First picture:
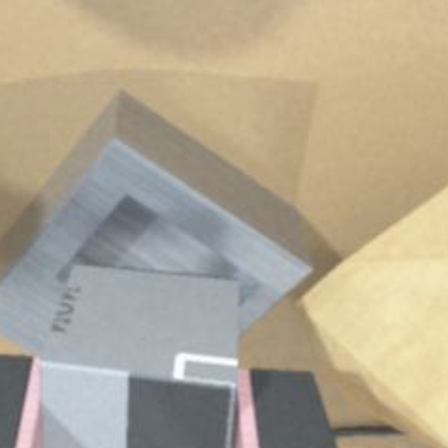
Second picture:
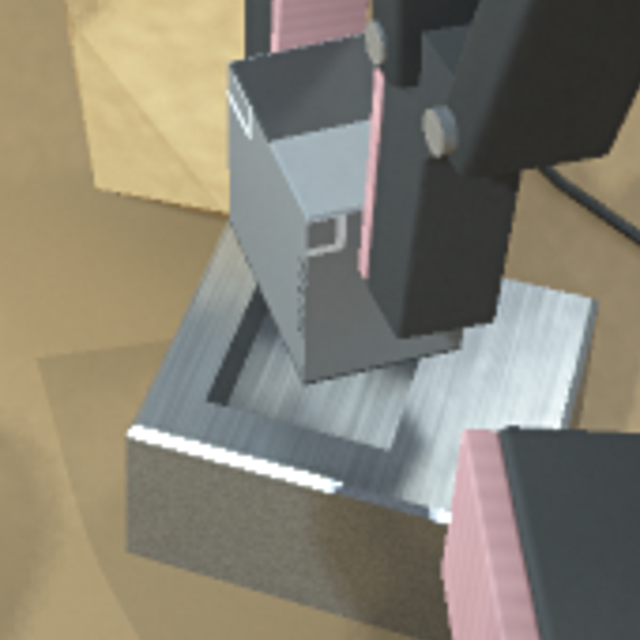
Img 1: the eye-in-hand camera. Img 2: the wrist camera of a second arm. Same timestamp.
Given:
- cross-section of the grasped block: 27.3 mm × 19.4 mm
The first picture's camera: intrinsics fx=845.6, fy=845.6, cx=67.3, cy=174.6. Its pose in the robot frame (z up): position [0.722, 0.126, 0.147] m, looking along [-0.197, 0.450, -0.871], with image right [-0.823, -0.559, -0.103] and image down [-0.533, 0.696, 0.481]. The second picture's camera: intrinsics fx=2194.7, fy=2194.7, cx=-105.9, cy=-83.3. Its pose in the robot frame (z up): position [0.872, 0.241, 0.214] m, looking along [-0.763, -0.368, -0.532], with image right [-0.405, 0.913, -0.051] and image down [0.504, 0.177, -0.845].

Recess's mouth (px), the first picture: [157, 280]
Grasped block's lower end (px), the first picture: [153, 317]
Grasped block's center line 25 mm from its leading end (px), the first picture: [135, 415]
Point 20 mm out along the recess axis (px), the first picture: [156, 354]
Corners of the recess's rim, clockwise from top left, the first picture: [126, 193], [264, 284], [185, 359], [53, 277]
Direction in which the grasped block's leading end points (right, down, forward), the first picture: [0.19, -0.42, 0.89]
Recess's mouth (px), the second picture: [328, 342]
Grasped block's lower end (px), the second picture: [340, 285]
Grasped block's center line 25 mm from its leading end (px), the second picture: [346, 138]
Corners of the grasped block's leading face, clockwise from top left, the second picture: [229, 224], [375, 192], [461, 351], [303, 388]
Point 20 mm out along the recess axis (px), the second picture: [337, 218]
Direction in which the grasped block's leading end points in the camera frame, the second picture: [0.10, 0.78, 0.61]
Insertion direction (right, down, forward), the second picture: [0.05, 0.85, 0.53]
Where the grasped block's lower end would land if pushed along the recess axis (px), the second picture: [336, 344]
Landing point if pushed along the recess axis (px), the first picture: [154, 284]
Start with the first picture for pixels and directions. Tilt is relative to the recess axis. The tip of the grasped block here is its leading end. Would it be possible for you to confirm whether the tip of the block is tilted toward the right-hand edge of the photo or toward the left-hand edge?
It is tilted toward the right-hand edge.
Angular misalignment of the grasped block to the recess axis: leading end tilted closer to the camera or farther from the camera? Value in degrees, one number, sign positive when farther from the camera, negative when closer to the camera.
4.0
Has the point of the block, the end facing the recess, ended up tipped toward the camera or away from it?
Away from it
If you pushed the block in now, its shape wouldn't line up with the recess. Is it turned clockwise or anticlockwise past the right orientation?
It's turned anticlockwise past it.
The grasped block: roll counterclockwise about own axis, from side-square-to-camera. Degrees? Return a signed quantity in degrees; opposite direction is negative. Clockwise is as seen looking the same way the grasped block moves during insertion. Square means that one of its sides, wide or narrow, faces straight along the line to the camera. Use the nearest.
6.3
